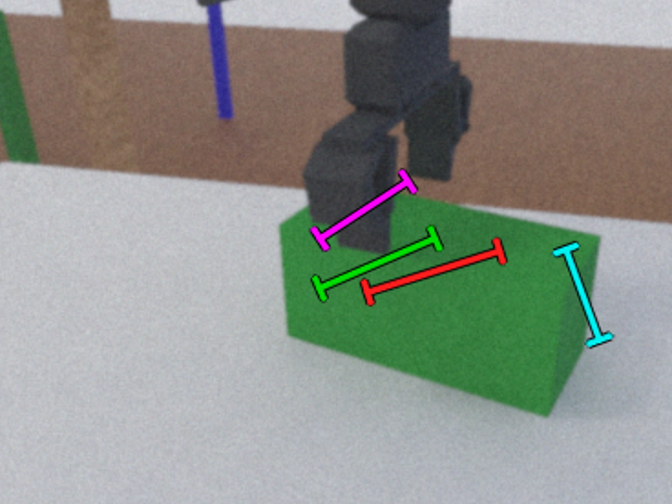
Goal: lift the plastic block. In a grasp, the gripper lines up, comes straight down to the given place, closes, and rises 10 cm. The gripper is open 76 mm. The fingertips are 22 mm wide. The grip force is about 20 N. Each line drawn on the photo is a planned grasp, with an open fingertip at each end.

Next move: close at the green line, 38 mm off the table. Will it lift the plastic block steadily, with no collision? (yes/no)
no
